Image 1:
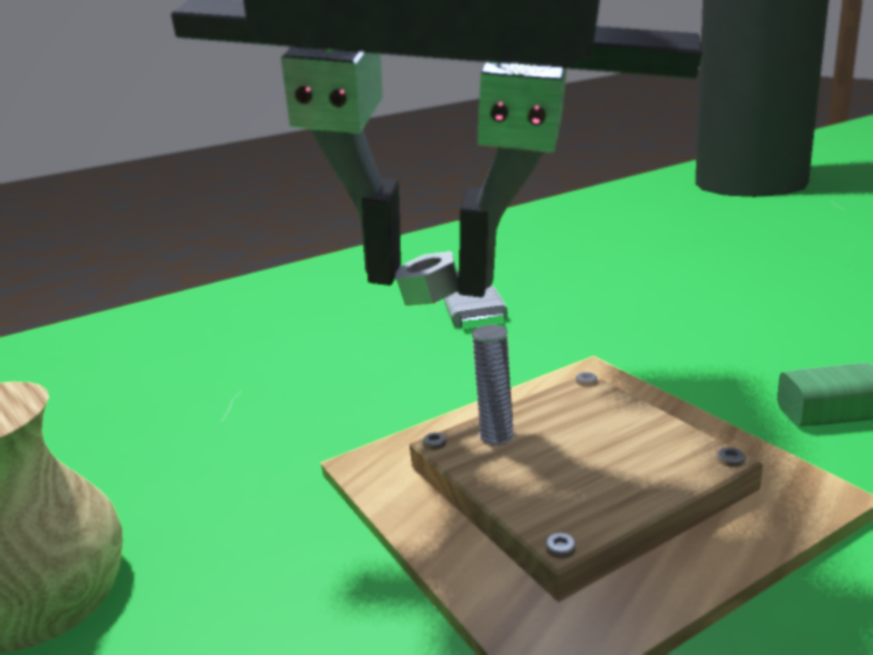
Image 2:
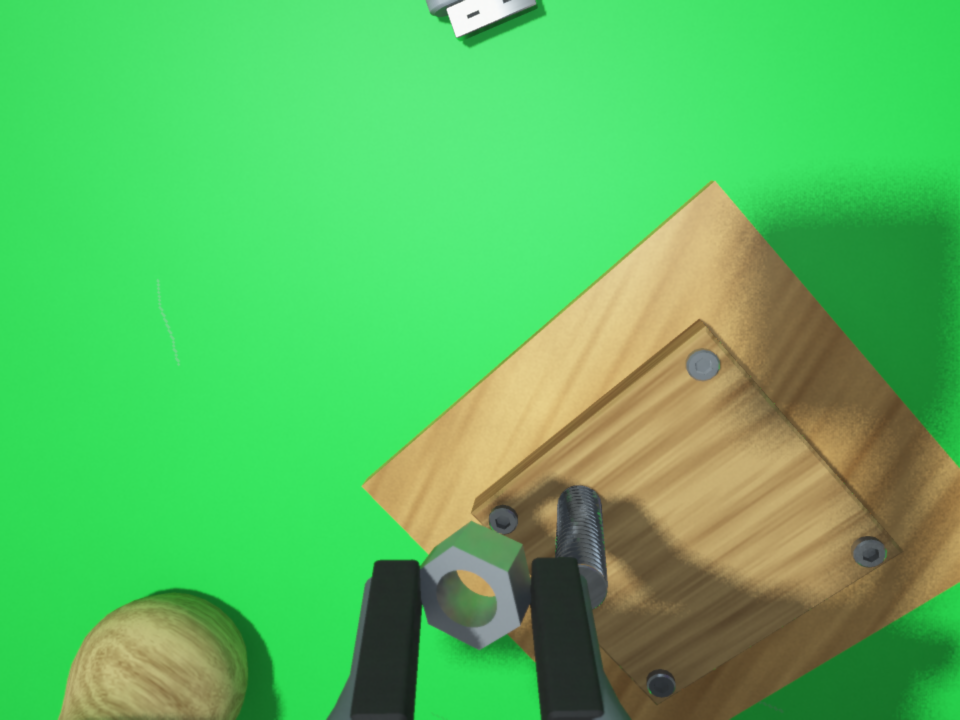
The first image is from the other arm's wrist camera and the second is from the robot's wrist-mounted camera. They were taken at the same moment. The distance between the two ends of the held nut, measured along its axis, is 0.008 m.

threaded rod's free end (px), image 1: (489, 331)
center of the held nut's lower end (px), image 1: (433, 292)
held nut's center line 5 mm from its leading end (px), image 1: (427, 276)
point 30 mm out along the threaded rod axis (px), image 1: (482, 223)
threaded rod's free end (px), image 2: (580, 589)
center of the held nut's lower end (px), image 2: (484, 569)
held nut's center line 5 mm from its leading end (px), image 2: (473, 586)
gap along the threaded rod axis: 8.1 mm
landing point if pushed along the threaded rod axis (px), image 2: (489, 544)
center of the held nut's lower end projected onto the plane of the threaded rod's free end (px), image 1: (435, 319)
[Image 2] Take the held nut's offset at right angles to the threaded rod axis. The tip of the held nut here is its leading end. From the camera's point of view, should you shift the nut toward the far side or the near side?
The far side
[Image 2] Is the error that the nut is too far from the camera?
No
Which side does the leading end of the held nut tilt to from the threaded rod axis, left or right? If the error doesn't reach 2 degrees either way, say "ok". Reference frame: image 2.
right
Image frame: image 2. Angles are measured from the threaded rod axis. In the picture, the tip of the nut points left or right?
right
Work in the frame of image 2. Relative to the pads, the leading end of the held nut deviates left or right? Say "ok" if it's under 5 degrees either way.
right
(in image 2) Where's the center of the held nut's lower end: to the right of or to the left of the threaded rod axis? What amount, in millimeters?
left, 16.9 mm
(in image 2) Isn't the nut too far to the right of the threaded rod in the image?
No
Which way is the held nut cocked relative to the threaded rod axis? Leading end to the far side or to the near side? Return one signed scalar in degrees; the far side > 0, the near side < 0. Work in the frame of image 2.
-2
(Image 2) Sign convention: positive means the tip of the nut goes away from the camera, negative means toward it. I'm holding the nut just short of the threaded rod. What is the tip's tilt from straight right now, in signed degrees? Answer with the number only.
-2
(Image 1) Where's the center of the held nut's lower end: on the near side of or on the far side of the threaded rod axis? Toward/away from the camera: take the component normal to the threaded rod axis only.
far side
